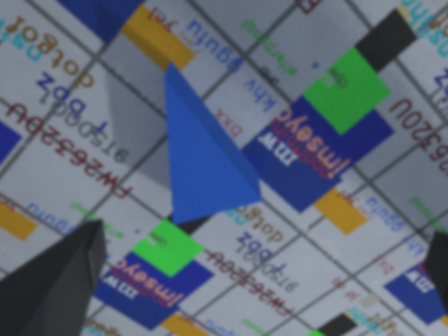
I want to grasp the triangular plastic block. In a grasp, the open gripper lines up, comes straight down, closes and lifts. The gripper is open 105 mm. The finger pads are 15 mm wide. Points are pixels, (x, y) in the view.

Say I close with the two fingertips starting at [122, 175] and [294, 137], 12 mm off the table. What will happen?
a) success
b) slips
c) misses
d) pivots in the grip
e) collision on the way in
a
